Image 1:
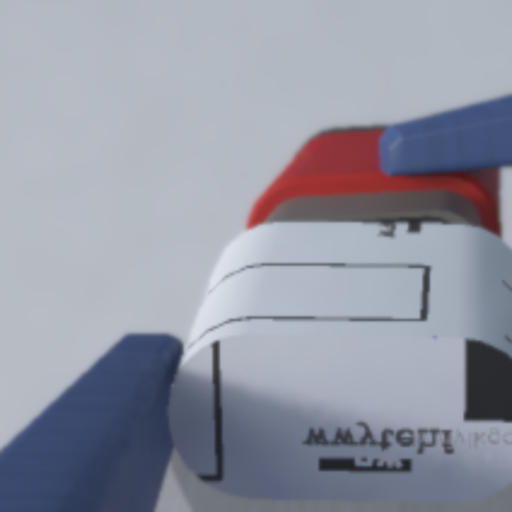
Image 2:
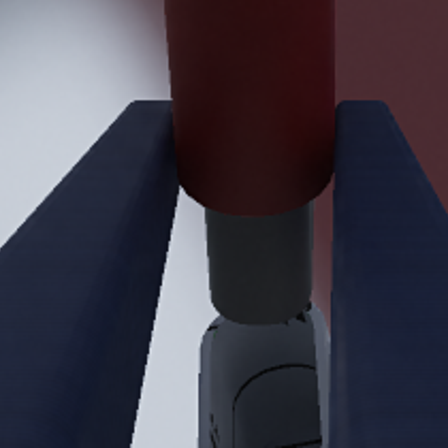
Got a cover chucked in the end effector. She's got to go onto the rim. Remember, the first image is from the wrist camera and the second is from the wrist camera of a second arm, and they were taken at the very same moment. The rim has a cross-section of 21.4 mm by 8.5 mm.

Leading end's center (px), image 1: x=371, y=294
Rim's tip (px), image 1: x=363, y=260
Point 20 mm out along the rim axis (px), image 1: x=345, y=307
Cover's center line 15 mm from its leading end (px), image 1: x=359, y=375
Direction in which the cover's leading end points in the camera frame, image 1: [0.01, -0.31, 0.95]
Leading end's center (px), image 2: x=263, y=391
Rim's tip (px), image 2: x=264, y=234
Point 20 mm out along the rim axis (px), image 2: x=270, y=392
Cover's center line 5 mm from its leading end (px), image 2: x=275, y=428
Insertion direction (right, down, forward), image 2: [0.00, -0.85, -0.53]
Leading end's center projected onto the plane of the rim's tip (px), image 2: x=258, y=249
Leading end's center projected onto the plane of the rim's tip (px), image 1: x=384, y=254
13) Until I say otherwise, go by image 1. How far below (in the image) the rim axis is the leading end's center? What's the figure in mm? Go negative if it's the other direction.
-1
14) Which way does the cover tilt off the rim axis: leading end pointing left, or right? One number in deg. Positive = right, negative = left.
-1
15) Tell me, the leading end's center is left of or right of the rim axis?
Right
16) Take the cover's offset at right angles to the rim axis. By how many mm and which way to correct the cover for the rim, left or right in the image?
2 mm left
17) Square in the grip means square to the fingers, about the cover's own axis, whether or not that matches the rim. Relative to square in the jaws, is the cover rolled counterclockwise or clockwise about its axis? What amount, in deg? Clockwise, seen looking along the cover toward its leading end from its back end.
0 deg
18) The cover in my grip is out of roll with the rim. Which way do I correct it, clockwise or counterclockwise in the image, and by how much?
Counterclockwise, by 4°.
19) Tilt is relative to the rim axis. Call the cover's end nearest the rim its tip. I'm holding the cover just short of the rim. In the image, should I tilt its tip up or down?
Down
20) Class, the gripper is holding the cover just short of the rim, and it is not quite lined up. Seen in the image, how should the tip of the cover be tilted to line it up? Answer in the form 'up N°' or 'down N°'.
down 11°
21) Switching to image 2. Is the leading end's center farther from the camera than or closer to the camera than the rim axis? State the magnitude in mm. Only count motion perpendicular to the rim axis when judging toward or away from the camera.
2 mm closer
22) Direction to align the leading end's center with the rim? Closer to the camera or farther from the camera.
Farther
